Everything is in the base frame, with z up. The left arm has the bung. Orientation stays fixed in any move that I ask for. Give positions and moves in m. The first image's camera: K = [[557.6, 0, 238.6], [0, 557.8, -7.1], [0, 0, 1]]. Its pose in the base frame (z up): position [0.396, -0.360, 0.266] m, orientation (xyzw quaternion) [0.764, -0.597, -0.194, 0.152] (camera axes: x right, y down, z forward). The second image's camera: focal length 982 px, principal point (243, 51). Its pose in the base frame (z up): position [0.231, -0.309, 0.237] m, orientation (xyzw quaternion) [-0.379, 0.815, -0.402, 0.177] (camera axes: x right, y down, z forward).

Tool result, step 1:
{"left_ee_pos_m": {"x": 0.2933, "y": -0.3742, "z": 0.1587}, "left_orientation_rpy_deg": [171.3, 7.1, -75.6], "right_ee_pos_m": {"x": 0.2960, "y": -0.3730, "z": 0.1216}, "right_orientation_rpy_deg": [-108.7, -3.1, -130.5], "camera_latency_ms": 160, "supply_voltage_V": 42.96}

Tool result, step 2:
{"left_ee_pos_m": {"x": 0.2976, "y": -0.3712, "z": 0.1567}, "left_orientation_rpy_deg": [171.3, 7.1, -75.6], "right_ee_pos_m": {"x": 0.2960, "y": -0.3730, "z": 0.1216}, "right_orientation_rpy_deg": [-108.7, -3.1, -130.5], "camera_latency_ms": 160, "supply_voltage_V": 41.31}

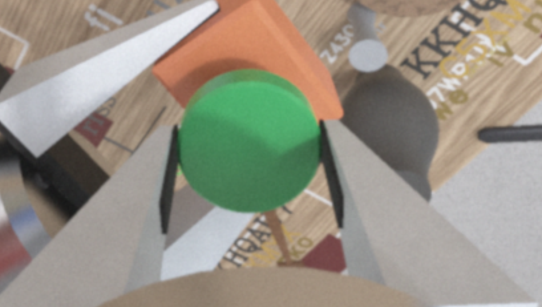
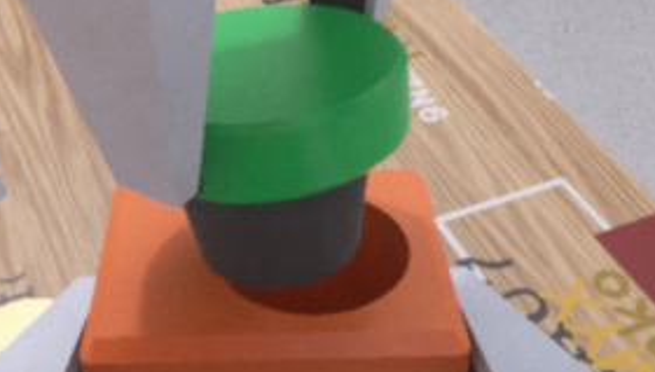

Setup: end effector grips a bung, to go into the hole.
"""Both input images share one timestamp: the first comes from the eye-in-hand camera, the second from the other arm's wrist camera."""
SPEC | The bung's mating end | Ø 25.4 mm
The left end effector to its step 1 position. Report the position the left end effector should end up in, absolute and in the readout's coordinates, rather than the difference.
{"x": 0.2933, "y": -0.3742, "z": 0.1587}
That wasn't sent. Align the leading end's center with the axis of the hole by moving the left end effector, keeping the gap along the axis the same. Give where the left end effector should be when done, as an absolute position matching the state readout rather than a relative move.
{"x": 0.2953, "y": -0.3747, "z": 0.1568}
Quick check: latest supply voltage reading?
41.31 V
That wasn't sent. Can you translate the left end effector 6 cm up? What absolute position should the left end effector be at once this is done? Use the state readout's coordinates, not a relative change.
{"x": 0.2976, "y": -0.3712, "z": 0.2167}
